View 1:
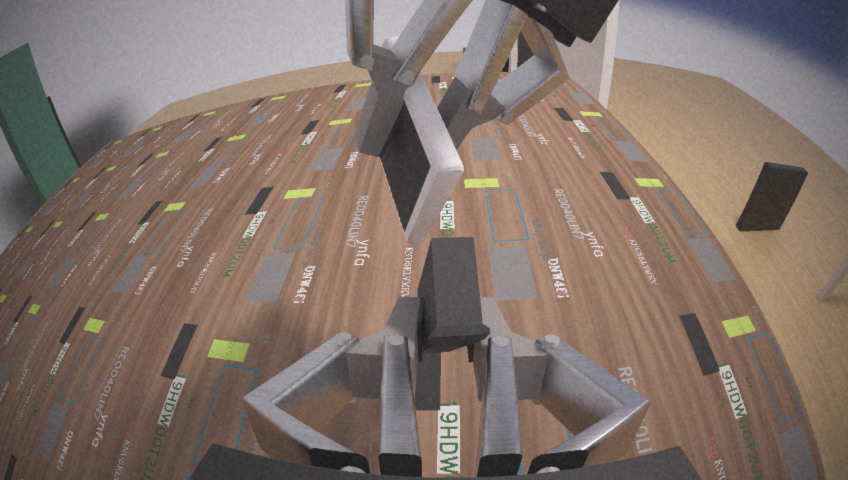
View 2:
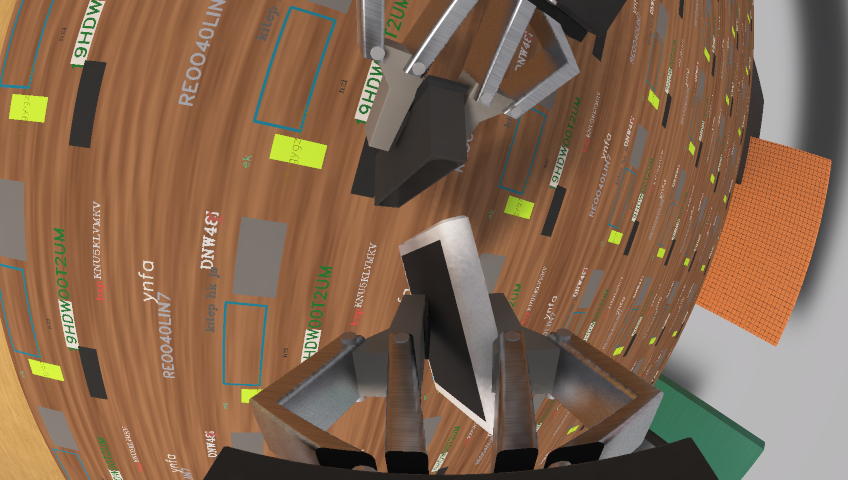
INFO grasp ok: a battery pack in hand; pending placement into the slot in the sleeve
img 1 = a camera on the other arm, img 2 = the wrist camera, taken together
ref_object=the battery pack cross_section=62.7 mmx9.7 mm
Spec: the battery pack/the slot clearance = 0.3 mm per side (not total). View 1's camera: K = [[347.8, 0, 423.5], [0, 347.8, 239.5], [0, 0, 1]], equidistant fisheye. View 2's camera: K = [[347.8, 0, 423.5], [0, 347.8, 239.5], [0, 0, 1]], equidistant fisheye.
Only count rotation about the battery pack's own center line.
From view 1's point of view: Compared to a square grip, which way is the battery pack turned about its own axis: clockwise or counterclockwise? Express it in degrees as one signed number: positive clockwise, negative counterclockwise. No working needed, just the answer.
-20
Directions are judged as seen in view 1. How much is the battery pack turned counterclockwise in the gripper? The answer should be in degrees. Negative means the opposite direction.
20
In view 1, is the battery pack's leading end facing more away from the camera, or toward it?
toward
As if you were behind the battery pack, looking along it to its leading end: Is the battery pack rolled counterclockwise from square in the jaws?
no
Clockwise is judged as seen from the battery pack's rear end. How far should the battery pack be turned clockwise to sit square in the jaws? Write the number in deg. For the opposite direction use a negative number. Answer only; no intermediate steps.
-20
